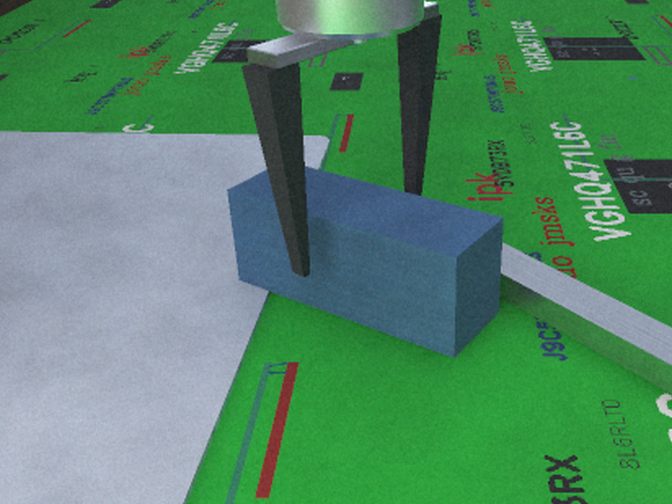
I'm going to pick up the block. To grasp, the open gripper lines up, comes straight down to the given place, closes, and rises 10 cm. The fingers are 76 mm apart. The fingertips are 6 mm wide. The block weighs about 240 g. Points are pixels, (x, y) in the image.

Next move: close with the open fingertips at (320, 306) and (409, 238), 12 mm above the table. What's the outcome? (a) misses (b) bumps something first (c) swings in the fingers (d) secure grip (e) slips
d
